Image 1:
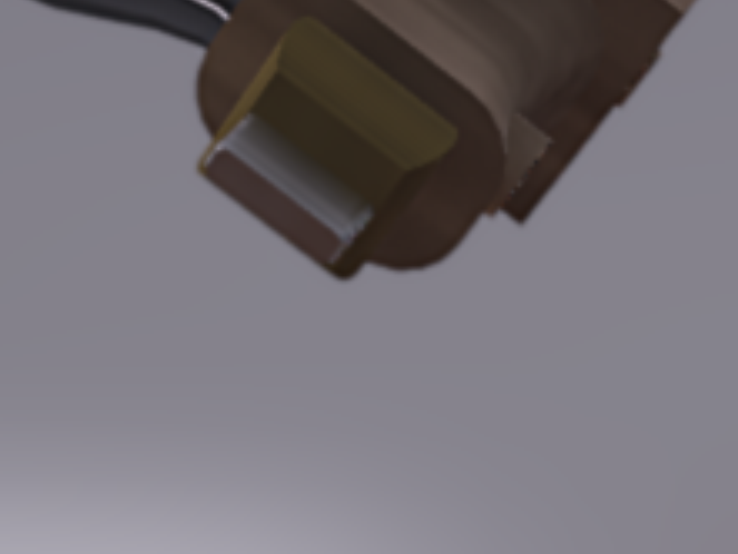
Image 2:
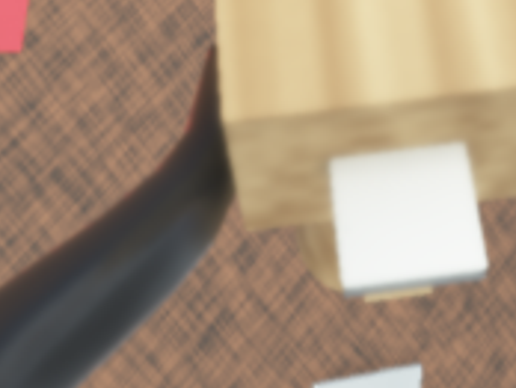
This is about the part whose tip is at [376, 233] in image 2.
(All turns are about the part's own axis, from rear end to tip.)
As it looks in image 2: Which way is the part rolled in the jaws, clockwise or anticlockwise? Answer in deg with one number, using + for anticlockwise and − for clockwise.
8
